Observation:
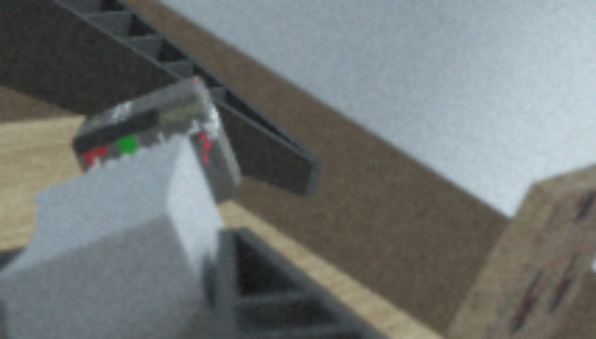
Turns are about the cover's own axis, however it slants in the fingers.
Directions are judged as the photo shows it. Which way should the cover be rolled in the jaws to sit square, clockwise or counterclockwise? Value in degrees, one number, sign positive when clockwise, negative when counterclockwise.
+16
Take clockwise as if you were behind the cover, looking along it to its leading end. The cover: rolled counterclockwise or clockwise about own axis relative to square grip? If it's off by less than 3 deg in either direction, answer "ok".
Counterclockwise
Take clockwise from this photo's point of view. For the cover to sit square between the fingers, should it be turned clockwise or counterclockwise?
Clockwise
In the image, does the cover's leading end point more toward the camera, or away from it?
Away
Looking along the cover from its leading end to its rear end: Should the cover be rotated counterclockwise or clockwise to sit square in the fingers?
Counterclockwise
